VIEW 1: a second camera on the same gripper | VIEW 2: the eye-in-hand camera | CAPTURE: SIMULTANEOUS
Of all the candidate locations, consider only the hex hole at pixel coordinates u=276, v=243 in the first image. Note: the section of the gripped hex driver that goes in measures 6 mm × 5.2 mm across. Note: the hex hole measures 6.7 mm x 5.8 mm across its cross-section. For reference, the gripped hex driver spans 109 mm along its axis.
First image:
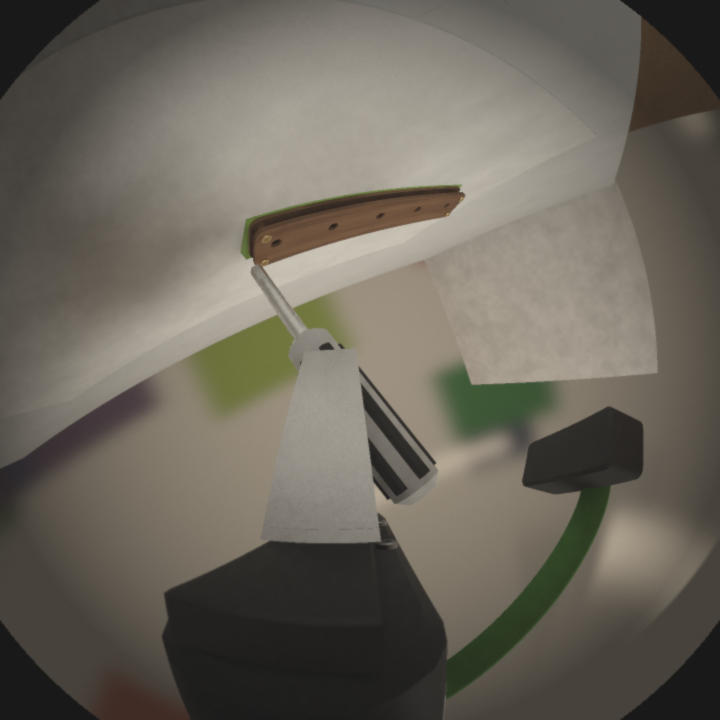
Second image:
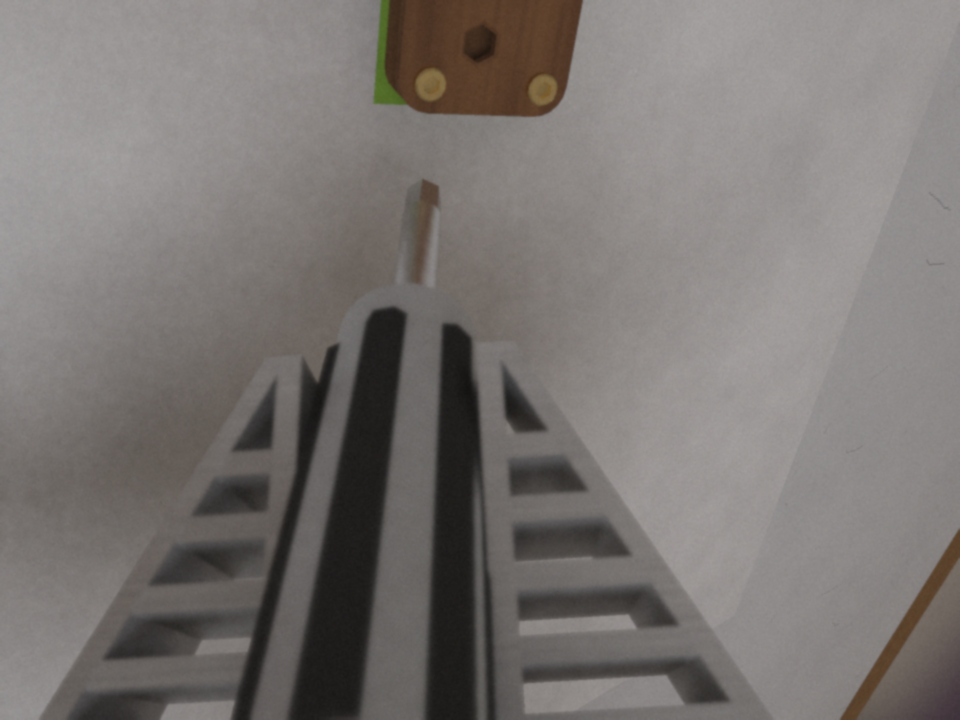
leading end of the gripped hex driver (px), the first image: (255, 269)
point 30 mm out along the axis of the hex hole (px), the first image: (301, 287)
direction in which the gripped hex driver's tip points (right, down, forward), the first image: [-0.59, -0.73, 0.35]
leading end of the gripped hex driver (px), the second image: (424, 195)
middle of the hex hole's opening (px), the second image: (481, 45)
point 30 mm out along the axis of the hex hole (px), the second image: (550, 96)
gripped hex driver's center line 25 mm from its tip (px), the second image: (417, 260)
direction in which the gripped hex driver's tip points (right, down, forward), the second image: [-0.01, -0.53, 0.85]
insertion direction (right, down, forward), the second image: [-0.34, -0.53, 0.77]
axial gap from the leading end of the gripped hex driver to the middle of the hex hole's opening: 19.2 mm
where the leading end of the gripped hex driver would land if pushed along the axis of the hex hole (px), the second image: (393, 154)
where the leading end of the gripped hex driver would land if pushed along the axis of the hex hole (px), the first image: (240, 238)
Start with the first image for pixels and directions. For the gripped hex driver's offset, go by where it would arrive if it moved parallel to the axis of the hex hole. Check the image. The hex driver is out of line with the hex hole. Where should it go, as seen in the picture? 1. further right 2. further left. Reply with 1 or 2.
1
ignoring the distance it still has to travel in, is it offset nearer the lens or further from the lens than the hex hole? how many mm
nearer the lens, 19.9 mm
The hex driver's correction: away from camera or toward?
Away from the camera.
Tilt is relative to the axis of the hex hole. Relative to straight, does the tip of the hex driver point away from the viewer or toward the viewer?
away
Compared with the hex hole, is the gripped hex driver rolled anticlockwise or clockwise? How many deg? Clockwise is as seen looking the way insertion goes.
12 deg anticlockwise
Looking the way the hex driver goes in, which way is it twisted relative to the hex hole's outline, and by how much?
Counterclockwise, 12°
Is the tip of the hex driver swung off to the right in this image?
No.
